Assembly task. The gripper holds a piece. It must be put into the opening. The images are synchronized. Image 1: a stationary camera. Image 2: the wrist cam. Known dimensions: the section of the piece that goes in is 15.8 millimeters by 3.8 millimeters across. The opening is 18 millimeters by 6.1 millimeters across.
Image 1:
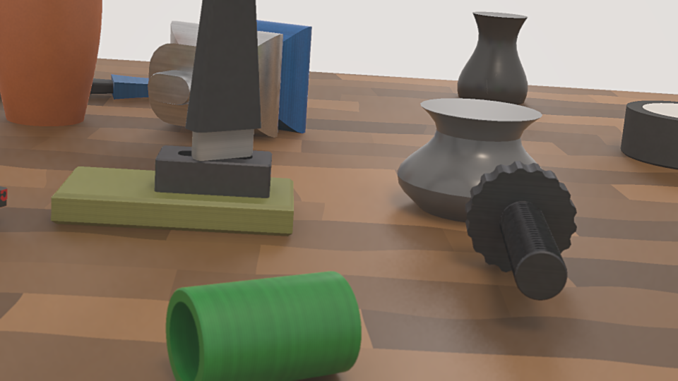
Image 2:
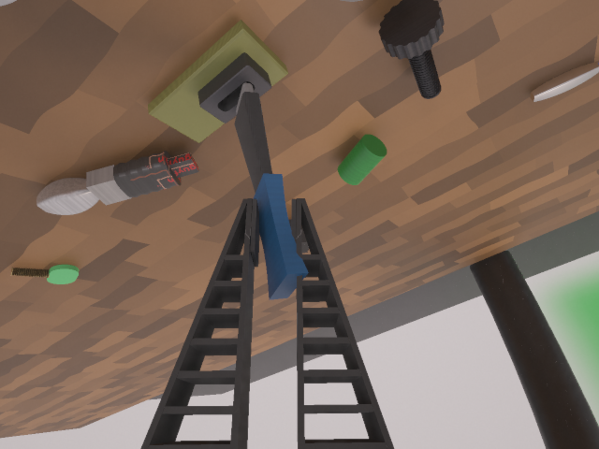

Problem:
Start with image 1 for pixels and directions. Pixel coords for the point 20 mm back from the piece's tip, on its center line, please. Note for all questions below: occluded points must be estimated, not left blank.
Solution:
(226, 74)

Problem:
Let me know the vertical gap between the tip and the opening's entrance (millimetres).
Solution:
0

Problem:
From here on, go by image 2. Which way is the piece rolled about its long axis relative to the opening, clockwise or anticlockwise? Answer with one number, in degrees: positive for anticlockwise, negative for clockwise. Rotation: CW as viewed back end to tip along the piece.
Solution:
35

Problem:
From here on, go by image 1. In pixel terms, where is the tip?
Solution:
(222, 157)

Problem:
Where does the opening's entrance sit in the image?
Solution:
(215, 154)

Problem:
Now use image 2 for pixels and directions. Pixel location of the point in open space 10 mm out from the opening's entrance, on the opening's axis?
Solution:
(239, 114)

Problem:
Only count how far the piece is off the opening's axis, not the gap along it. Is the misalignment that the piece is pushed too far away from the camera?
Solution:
Yes

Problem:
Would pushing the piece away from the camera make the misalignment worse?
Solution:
Yes

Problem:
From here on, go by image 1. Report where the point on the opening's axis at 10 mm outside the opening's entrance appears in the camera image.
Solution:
(217, 114)

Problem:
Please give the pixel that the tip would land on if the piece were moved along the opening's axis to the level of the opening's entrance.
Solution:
(222, 157)

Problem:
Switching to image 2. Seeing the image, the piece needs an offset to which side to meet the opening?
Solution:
The left

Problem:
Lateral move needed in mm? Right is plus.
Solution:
-3 mm

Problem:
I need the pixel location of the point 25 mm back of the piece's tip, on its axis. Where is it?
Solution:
(254, 143)

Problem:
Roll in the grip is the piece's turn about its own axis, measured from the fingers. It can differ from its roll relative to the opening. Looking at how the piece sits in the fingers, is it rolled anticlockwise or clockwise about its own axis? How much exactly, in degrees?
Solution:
19 degrees clockwise

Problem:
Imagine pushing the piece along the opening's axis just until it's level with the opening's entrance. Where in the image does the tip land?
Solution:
(243, 97)

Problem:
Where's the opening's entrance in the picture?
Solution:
(235, 97)

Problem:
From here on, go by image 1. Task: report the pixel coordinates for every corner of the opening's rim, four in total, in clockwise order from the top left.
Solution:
(179, 150), (253, 154), (252, 159), (176, 155)

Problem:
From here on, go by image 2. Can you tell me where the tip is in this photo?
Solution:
(243, 98)

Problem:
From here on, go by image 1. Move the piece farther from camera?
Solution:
Yes

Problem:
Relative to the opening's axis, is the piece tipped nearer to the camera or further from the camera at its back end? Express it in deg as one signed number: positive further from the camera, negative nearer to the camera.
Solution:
0
